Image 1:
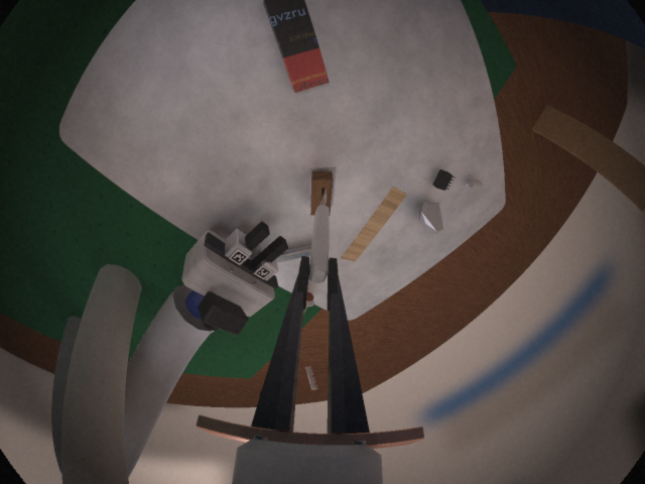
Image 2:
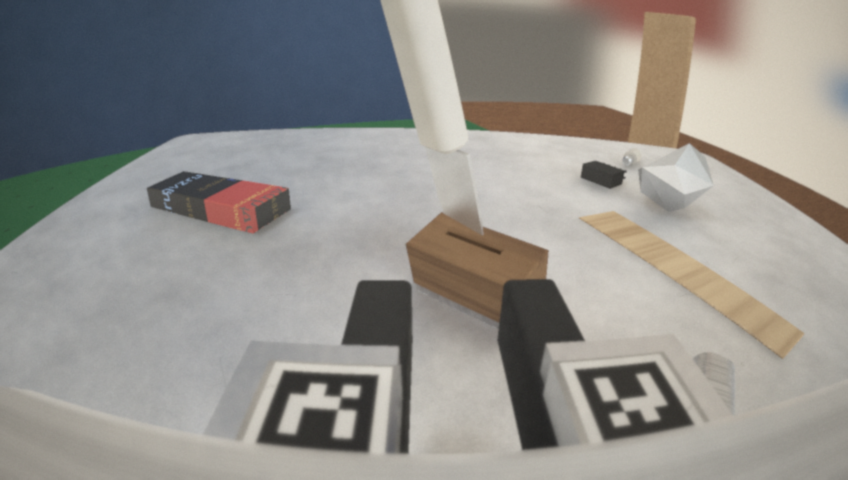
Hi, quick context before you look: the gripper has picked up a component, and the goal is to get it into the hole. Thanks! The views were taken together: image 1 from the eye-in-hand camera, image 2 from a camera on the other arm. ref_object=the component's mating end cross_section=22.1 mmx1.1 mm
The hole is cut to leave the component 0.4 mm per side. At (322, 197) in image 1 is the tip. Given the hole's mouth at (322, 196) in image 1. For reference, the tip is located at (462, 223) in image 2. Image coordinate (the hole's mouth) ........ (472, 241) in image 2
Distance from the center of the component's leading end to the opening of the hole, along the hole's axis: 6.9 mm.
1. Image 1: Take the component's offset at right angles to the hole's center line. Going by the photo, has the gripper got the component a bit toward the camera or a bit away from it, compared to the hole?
A bit toward the camera, 3.5 mm.

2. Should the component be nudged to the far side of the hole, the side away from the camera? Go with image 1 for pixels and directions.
Yes

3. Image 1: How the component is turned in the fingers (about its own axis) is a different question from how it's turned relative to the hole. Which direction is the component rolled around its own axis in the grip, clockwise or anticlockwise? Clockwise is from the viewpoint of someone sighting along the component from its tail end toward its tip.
clockwise

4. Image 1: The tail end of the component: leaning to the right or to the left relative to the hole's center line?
left

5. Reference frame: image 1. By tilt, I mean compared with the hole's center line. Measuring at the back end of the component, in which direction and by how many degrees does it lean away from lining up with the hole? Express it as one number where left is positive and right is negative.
+2°

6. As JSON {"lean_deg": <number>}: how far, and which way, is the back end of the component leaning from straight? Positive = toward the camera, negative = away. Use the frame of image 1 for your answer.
{"lean_deg": 5}

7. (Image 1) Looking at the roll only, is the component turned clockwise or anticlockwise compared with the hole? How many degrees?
15 deg clockwise
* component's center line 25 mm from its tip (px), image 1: (322, 208)
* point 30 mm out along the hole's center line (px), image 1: (323, 212)
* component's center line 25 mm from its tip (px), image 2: (448, 160)
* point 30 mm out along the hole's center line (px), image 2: (466, 167)
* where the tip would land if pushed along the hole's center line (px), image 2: (464, 238)
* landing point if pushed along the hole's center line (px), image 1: (322, 194)

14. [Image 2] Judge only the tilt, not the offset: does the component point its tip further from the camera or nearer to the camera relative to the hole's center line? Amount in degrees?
1 deg nearer
